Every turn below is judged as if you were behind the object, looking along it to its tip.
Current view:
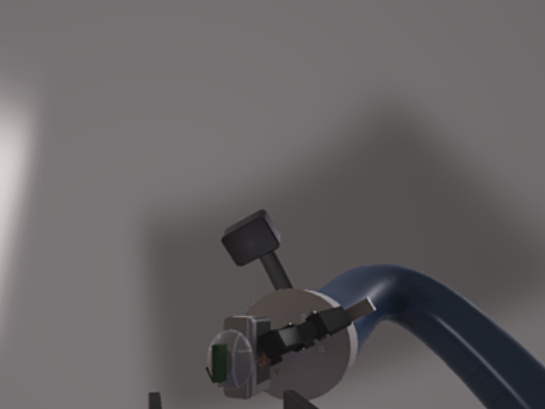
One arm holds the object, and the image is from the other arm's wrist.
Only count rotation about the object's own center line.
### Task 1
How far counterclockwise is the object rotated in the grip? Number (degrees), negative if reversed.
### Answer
29
